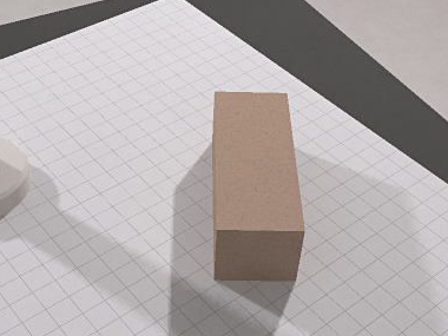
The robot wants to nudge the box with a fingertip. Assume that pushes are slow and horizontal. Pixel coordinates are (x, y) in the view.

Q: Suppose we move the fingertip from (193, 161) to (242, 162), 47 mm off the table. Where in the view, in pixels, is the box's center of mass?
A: (252, 180)

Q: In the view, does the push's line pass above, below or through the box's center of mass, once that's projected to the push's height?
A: Through it

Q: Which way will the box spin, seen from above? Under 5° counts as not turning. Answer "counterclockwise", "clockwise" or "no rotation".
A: no rotation
